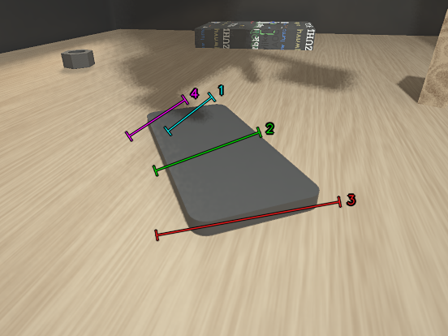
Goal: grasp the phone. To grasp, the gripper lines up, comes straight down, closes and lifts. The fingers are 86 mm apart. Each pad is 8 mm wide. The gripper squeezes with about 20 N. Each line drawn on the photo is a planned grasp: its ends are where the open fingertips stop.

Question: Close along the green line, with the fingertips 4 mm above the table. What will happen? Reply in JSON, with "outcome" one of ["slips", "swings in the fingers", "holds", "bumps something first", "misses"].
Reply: {"outcome": "holds"}
